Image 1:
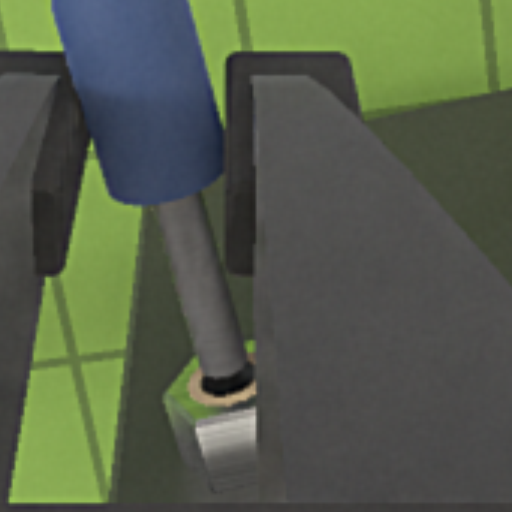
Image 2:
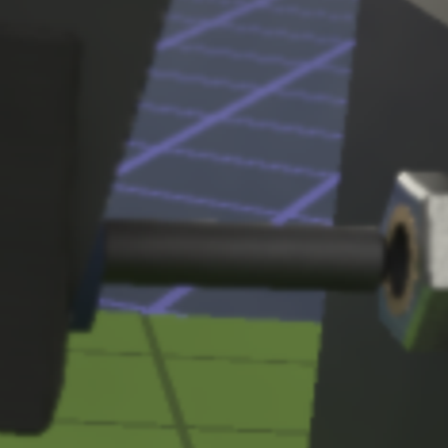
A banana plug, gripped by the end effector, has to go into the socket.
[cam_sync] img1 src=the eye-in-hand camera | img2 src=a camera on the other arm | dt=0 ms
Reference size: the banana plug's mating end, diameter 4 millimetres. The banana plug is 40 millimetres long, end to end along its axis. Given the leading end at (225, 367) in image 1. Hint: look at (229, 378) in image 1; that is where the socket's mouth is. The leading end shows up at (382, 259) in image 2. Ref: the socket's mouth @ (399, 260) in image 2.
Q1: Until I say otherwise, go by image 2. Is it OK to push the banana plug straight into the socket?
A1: Yes. It's lined up and straight, so slide it straight in.
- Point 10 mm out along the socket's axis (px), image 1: (198, 272)
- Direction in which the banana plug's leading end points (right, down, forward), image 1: [0.24, 0.92, 0.32]
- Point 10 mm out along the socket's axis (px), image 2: (238, 255)
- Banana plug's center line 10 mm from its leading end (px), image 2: (221, 255)
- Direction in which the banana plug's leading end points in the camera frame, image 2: [0.98, 0.01, 0.19]
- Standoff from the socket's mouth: 1 mm
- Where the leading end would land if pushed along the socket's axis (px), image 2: (399, 260)
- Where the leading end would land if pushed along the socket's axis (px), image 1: (229, 378)
